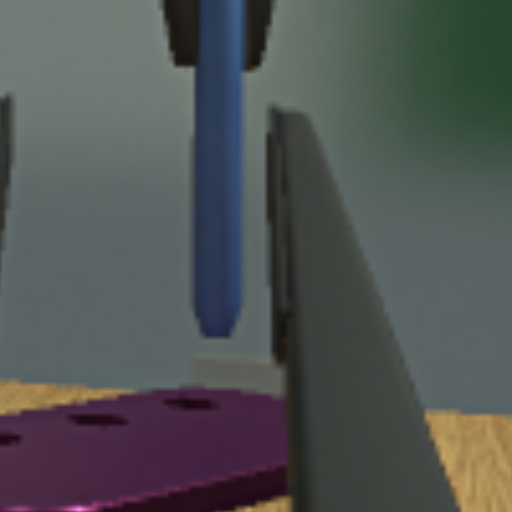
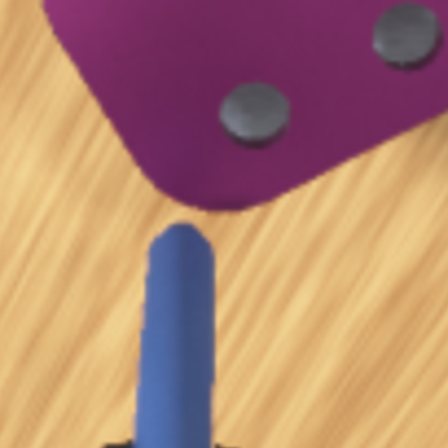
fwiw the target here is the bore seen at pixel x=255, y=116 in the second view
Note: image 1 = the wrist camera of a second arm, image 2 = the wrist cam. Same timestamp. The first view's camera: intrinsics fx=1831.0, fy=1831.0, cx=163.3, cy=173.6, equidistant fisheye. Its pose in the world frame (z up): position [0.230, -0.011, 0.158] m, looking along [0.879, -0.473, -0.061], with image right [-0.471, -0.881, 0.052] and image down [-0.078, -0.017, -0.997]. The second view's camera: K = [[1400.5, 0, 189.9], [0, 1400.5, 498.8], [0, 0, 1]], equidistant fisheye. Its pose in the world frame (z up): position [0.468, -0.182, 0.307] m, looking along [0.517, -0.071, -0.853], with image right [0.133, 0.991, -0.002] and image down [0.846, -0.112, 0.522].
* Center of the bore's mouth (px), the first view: [190, 403]
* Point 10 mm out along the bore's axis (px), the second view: [258, 134]
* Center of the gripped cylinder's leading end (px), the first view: [216, 337]
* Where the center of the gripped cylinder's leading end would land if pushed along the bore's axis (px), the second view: [182, 214]
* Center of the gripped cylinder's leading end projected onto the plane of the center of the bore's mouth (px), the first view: [214, 386]
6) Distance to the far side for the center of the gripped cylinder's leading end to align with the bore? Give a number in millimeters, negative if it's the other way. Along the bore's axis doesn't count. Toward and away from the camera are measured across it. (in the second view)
-15.9
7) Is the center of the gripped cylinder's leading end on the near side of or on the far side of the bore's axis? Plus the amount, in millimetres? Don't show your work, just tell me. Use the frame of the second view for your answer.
15.9 mm to the far side
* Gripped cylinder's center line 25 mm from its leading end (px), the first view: [217, 213]
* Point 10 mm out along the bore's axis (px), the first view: [193, 351]
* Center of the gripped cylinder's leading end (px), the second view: [181, 236]
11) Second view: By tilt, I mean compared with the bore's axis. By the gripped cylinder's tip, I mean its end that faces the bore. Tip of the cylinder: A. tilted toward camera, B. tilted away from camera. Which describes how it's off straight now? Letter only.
A
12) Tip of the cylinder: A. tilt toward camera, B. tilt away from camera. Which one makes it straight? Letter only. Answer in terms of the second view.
B
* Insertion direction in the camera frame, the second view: [0.00, -0.52, 0.85]
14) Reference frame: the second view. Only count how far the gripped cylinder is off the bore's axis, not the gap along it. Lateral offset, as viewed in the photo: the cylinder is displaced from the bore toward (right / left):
Left
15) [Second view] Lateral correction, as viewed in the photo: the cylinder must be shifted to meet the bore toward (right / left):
Right
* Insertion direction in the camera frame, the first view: [-0.05, 1.00, 0.06]
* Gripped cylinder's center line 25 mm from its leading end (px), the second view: [178, 324]
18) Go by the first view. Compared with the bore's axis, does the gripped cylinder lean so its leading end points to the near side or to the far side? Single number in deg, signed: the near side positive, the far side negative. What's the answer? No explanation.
9
